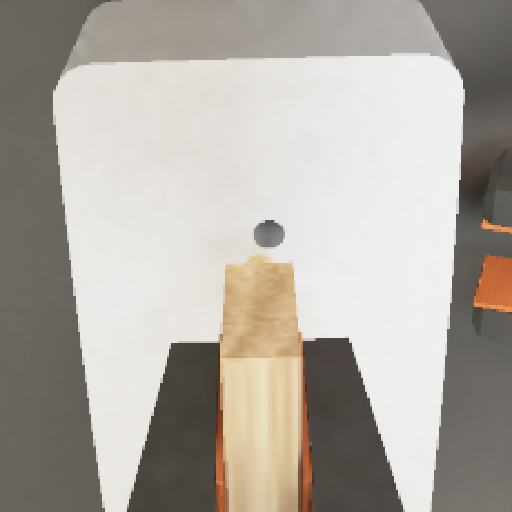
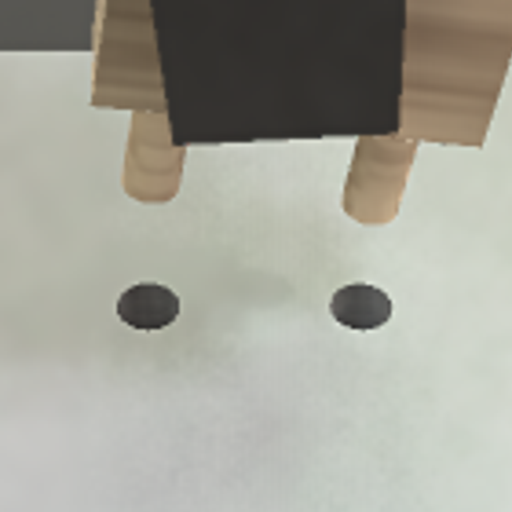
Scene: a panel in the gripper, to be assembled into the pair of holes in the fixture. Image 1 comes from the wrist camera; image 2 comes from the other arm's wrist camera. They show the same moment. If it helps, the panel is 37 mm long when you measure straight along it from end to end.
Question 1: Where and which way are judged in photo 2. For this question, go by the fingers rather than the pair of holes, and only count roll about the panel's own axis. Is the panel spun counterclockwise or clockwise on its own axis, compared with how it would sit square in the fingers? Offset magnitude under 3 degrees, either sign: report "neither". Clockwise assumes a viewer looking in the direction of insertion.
neither

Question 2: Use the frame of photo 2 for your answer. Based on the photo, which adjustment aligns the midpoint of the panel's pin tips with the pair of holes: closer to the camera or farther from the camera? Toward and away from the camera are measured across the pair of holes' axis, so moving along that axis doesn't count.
closer

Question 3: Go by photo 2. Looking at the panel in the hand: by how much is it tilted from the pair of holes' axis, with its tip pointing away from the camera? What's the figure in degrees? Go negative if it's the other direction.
-1
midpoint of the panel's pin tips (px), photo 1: [260, 317]
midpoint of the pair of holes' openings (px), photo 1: [269, 281]
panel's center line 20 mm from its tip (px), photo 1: [261, 387]
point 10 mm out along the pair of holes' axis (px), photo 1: [271, 317]
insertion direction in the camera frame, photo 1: [0.02, -0.38, 0.93]
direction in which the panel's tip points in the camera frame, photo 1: [0.03, -0.25, 0.97]
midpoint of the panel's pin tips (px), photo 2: [259, 199]
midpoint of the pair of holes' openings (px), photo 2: [254, 306]
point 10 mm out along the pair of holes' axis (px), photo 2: [259, 214]
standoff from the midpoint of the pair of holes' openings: 10.0 mm
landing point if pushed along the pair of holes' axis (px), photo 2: [255, 292]
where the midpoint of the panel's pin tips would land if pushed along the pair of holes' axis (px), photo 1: [259, 281]
